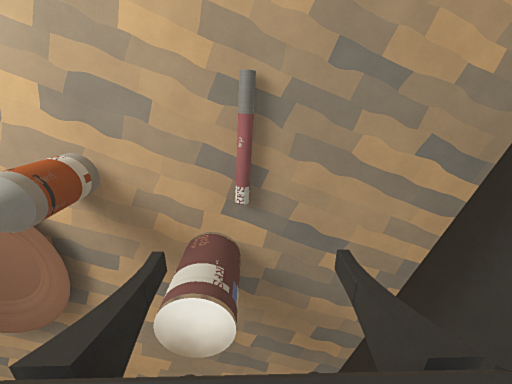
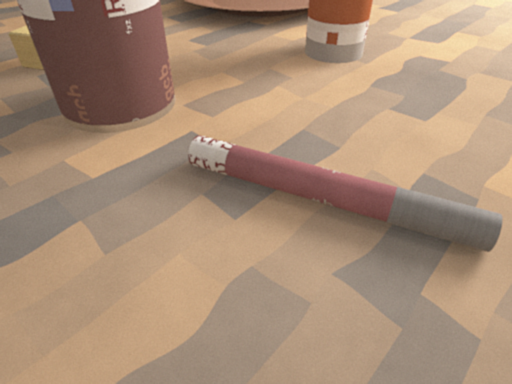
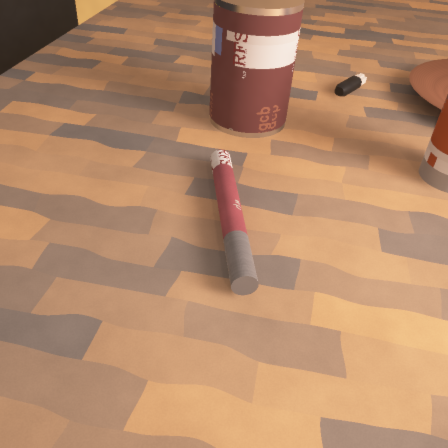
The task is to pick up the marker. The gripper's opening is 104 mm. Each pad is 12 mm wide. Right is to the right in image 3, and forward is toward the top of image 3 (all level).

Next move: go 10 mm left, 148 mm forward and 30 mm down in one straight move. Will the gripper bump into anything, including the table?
No
